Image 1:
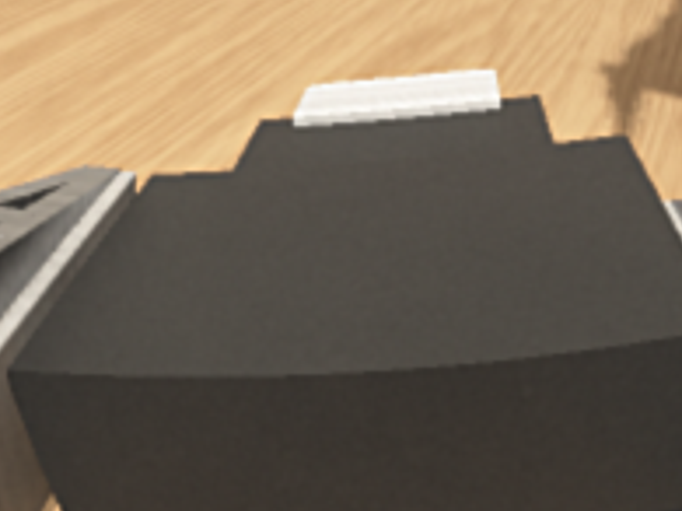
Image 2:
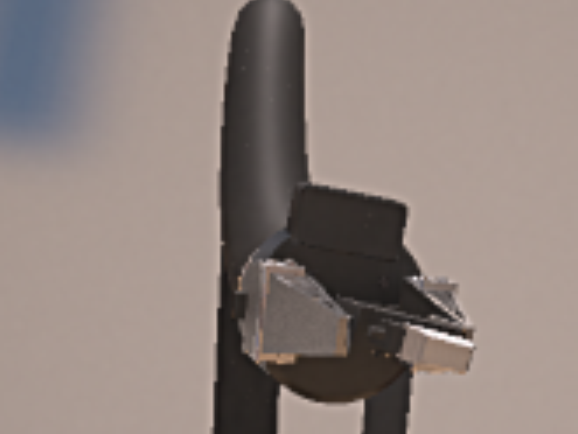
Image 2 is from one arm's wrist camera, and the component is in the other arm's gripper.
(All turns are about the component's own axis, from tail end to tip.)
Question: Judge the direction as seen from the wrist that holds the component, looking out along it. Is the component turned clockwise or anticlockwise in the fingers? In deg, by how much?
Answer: Anticlockwise, 8.8 degrees
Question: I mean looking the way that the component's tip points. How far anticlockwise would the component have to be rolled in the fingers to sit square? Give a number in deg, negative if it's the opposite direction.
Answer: -8.8
